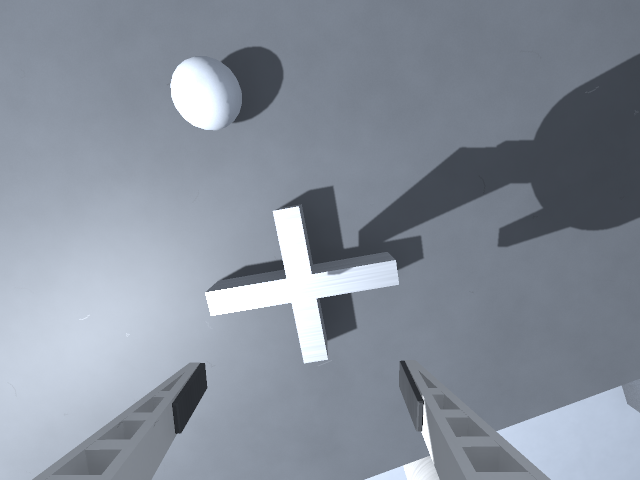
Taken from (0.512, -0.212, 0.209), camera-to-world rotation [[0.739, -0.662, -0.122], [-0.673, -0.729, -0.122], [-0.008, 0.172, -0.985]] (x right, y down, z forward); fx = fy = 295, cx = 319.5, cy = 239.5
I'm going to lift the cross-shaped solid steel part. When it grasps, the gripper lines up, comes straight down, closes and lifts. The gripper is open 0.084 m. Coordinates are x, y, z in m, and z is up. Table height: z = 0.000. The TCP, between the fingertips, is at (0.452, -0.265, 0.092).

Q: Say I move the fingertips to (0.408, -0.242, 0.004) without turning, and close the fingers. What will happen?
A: A finger hits the cross-shaped solid steel part on the way in.
